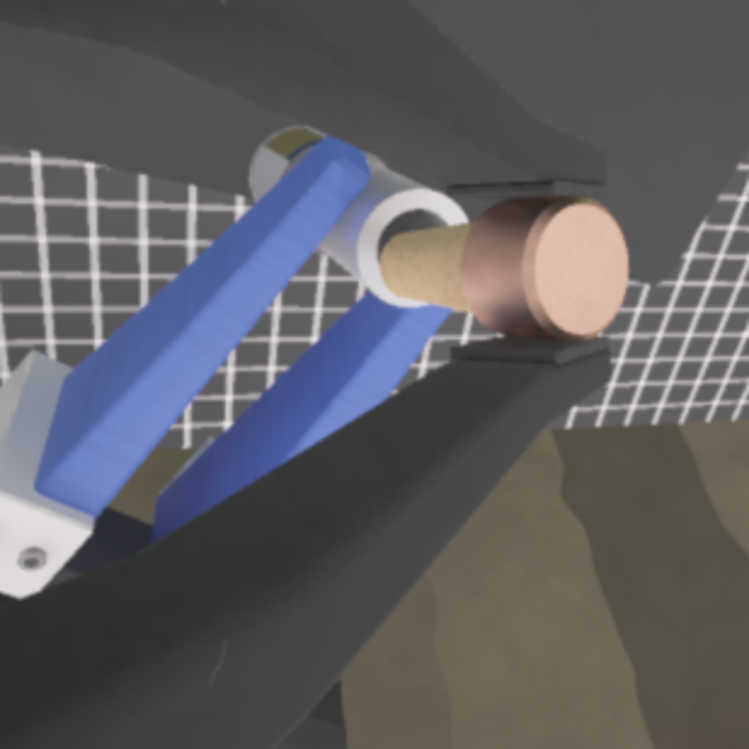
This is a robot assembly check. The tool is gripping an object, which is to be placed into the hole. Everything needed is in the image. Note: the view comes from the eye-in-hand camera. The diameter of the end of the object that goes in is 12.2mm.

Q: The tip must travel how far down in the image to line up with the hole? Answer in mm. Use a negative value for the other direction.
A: 1.0
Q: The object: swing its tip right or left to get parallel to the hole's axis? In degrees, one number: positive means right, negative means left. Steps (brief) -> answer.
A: Tip at (407, 265)
30 mm back along its center line: (548, 268)
If it were straight, that would be at (495, 325)
The difference has a component of 61.0 px right
At about 7.74 px/mm, that's 61.0 / 7.74 = 7.9 mm
Its rear end leans asin(7.9 / 30) = 15° that way, so its tip points left
=> 15
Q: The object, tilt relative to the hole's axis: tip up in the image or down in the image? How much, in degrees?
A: Down, 10°
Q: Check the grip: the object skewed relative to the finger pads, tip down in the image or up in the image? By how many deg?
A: 0°
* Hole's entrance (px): (416, 249)
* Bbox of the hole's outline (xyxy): [376, 208, 454, 288]
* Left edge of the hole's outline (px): (376, 254)
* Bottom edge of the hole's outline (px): (418, 288)
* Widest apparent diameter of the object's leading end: 65 px
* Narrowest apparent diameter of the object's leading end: 55 px
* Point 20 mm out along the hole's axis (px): (466, 280)
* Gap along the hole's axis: 12.1 mm
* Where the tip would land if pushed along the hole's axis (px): (381, 247)
